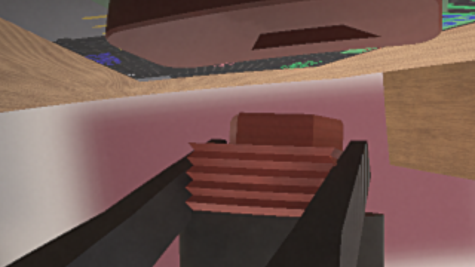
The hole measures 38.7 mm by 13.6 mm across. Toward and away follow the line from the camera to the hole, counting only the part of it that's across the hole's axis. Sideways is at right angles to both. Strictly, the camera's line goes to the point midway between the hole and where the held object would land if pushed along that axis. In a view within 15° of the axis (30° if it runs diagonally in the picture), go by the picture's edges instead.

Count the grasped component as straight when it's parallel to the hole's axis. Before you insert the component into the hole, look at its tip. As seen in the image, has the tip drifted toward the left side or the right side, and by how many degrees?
The right side, 6 degrees
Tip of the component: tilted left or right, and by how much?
Right by 6°
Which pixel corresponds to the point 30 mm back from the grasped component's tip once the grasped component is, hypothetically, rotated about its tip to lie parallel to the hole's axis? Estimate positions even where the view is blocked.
(287, 233)
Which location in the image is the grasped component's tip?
(280, 115)
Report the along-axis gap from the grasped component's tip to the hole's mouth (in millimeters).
20.8 mm
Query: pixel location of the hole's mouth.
(307, 36)
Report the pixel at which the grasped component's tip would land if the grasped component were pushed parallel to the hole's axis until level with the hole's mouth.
(279, 37)
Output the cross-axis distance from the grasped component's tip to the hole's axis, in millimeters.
7.5 mm
